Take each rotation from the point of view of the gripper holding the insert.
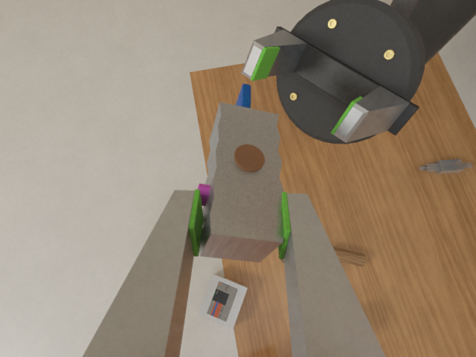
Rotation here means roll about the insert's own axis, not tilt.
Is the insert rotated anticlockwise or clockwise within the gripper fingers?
clockwise
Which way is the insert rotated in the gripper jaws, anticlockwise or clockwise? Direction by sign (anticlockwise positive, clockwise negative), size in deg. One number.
-14
